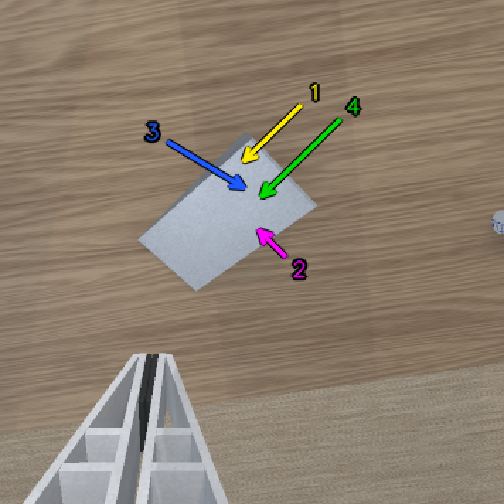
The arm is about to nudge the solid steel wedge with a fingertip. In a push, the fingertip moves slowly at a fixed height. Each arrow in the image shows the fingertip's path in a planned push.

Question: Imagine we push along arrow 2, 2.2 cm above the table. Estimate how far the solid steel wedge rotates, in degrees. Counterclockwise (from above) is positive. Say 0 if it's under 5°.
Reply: 0
